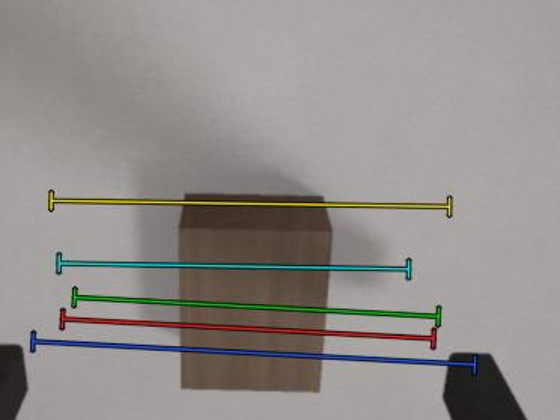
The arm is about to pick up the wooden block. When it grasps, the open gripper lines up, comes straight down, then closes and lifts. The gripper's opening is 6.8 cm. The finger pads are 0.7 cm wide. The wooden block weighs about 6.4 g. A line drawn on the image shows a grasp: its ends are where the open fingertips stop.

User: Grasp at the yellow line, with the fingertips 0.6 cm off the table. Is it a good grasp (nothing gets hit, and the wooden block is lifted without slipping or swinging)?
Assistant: Yes
